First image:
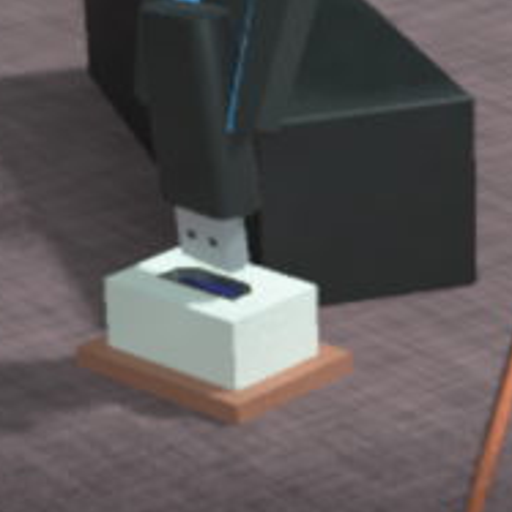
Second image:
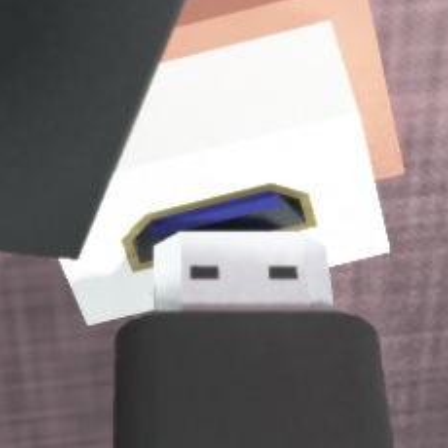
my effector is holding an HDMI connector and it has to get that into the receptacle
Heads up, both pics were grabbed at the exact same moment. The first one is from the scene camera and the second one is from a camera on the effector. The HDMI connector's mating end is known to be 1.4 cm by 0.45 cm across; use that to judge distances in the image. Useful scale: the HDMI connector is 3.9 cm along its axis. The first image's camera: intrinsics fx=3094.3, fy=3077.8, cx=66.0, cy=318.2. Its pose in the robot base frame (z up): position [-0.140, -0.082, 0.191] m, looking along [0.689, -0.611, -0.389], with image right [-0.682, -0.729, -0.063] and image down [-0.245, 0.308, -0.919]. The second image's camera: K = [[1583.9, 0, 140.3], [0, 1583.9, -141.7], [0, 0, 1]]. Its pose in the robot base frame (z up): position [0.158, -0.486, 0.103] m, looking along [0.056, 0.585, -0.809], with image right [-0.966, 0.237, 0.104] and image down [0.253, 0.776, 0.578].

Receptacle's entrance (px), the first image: (209, 282)
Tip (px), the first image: (218, 261)
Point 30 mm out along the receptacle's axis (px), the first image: (199, 93)
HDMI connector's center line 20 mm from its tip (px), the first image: (201, 133)
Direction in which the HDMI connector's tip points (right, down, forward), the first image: [0.14, 0.94, 0.32]
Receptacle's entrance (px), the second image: (216, 223)
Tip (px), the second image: (239, 247)
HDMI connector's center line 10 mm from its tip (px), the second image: (246, 352)
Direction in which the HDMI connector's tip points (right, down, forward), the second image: [0.00, -0.61, 0.79]
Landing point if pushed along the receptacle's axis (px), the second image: (233, 214)
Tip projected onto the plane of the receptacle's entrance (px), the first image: (219, 283)
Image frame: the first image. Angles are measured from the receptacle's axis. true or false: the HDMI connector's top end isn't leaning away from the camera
false
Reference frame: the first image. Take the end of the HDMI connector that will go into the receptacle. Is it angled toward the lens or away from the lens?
Toward the lens
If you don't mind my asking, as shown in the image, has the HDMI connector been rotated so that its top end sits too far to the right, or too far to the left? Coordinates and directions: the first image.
Its top end sits 5° too far to the left.
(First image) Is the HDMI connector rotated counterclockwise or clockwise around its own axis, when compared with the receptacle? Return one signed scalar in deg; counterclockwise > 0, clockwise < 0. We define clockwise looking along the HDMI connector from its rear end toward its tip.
-14
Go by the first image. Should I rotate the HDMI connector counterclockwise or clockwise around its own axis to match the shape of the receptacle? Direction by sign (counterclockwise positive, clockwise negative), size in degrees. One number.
14
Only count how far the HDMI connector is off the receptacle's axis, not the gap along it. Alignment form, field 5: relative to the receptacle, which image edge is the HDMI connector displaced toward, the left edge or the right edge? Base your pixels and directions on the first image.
Right edge
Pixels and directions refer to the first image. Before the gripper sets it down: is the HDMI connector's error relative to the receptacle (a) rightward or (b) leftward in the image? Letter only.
a
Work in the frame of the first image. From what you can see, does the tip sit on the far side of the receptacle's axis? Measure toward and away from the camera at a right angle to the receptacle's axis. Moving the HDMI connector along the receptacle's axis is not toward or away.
No
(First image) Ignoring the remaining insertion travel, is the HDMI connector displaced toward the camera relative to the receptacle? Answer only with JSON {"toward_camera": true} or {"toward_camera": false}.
{"toward_camera": true}
